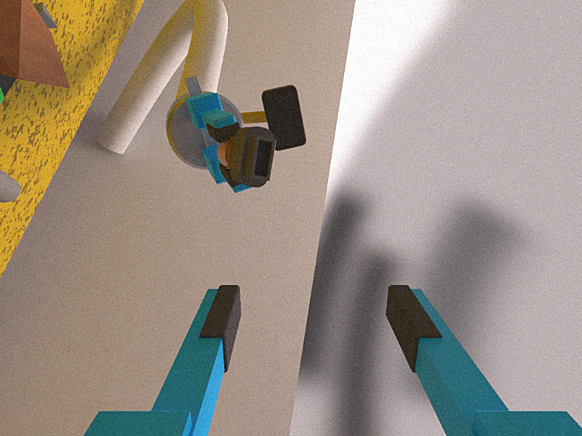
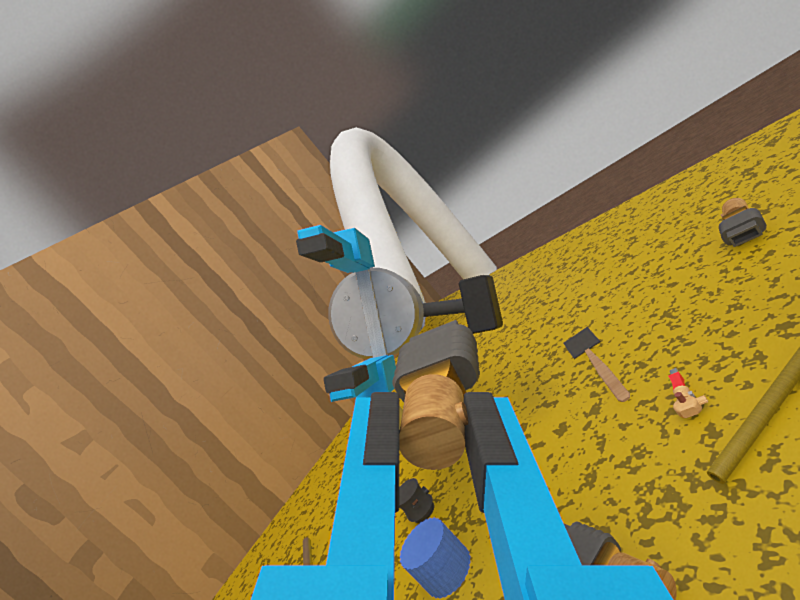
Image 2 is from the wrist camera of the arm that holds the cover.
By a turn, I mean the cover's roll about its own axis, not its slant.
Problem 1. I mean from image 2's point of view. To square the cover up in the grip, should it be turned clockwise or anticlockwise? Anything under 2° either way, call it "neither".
Clockwise
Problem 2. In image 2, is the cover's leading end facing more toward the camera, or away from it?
Away
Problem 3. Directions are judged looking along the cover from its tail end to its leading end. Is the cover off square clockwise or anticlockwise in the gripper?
Anticlockwise
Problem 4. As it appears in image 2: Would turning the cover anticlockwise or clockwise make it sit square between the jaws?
Clockwise
